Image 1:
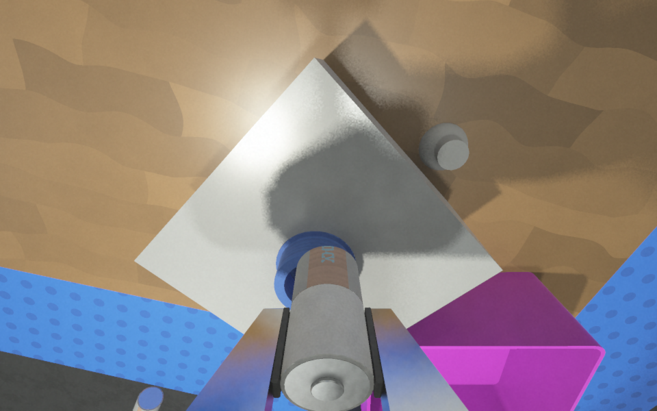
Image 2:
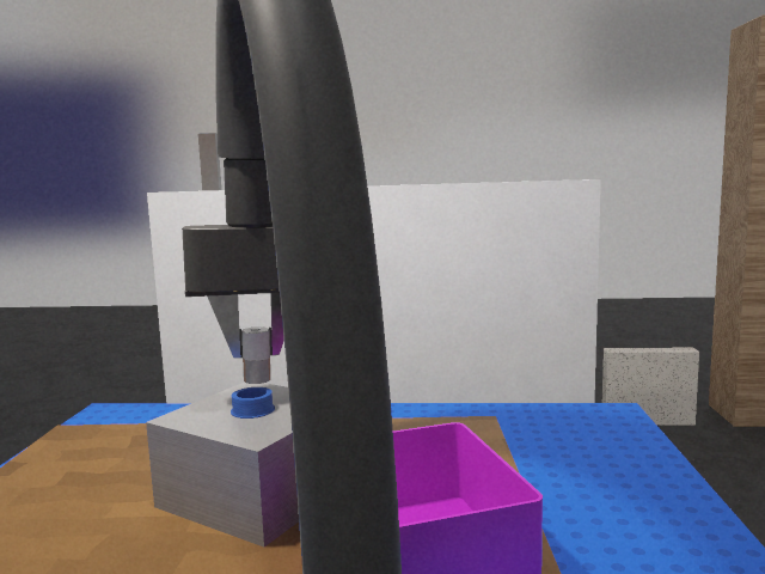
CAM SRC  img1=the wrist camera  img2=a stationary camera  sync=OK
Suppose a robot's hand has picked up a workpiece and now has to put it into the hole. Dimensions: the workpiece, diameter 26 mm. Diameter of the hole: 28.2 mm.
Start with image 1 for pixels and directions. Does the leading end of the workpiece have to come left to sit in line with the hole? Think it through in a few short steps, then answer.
Tip at (327, 271), hole at (313, 287)
Gap along the axis ≈ 7.5 mm
Pushed straight in, it lands at (327, 260)
Its miss has a component of 11.8 px right
Scale that way ≈ 2.18 px/mm
Offset = 11.8 / 2.18 = 5.4 mm
Answer: yes

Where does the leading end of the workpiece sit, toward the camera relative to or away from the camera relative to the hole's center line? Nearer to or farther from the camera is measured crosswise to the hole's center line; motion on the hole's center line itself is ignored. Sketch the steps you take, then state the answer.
Image 1: tip at (327, 271), hole at (313, 287)
Image 2: tip at (257, 380), hole at (251, 393)
Let g be the gap along the axis, d the offset away from image 1's camera, and s the offset to the right in image 1
s ≈ 5.4 mm
In image 1 it looks -7.3 mm out along the axis: 0.66 g + 0.75 d - 0.02 s = -7.3
In image 2 it looks 12.2 mm out along the axis: 0.95 g - 0.32 d - 0.01 s = 12.2
Solving: g = 7.5 mm, d = -16.2 mm
Answer: toward

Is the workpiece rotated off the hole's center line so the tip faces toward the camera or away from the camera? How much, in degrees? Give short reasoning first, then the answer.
Tip at (327, 271)
50 mm back along its center line: (327, 387)
If it were straight, that would be at (322, 385)
The difference has a component of 0.7 px away from the camera
At about 2.31 px/mm, that's 0.7 / 2.31 = 0.3 mm
Its tail end leans asin(0.3 / 50) = 0° that way
Answer: 0 degrees

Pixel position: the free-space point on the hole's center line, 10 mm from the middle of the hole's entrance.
(312, 302)

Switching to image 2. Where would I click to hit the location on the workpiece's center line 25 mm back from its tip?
(256, 355)

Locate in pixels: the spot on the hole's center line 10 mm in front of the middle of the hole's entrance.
(251, 383)

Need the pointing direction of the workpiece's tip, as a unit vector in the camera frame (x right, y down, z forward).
[0.00, 0.98, 0.17]

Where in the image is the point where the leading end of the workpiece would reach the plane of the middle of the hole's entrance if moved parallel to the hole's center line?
(257, 387)
